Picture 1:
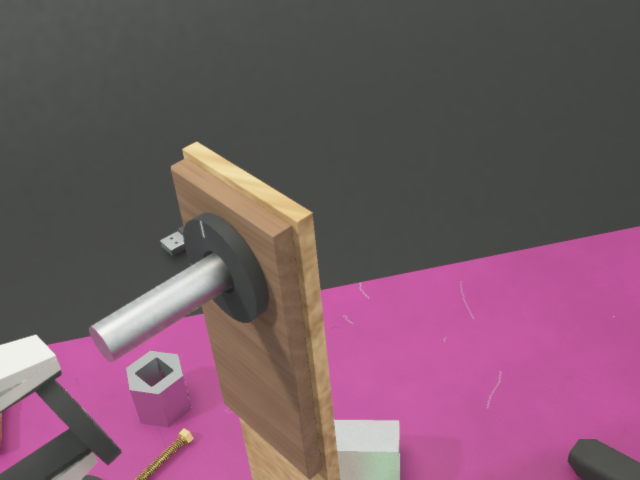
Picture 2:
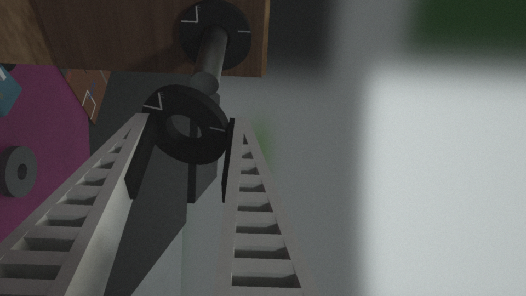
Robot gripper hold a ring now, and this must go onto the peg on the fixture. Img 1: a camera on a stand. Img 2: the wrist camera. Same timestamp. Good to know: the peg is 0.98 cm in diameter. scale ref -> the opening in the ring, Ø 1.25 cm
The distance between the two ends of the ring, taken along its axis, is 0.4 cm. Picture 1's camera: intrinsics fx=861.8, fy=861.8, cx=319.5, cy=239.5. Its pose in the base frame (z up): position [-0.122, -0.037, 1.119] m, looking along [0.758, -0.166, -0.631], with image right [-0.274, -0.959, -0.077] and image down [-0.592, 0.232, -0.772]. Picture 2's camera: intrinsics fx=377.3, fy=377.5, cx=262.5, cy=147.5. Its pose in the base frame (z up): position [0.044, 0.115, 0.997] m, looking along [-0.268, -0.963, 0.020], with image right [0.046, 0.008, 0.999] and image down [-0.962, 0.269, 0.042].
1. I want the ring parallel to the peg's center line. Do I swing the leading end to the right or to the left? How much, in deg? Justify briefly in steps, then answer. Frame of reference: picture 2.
Leading end at x=188, y=123
10 mm back along its center line: x=175, y=141
If it were straight, that would be at x=183, y=142
The difference has a component of 8.3 px to the left
At about 3.26 px/mm, that's 8.3 / 3.26 = 2.5 mm
Its rear end leans asin(2.5 / 10) = 14° that way, so its leading end points to the right
Answer: Left, 14°
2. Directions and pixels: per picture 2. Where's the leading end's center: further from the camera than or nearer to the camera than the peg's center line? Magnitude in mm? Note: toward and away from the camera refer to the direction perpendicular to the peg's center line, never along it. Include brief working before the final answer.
Picture 2: leading end at x=188, y=123, peg at x=204, y=84
Picture 1: leading end at x=76, y=403, peg at x=100, y=344
Let g be the gap along the axis, d the offset away from picture 2's camera, and s the offset to the right in picture 2
s ≈ -1.9 mm
In picture 2 it looks 13.7 mm out along the axis: 0.55 g + 0.83 d + 0.01 s = 13.7
In picture 1 it looks 11.0 mm out along the axis: 0.97 g - 0.12 d - 0.2 s = 11.0
Solving: g = 12.0 mm, d = 8.6 mm
Answer: Further, 8.6 mm
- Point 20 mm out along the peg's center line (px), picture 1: x=22, y=392
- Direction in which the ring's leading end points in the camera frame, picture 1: [0.69, -0.66, 0.30]
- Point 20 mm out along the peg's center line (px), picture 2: x=196, y=120
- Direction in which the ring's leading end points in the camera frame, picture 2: [0.27, -0.63, 0.72]
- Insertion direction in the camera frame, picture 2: [0.01, -0.67, 0.74]
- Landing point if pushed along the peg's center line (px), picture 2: x=194, y=102
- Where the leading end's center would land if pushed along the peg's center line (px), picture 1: x=122, y=373
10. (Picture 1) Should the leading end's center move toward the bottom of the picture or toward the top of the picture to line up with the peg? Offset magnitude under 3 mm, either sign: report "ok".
Up
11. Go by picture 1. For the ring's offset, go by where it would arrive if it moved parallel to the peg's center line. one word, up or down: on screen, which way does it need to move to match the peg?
up
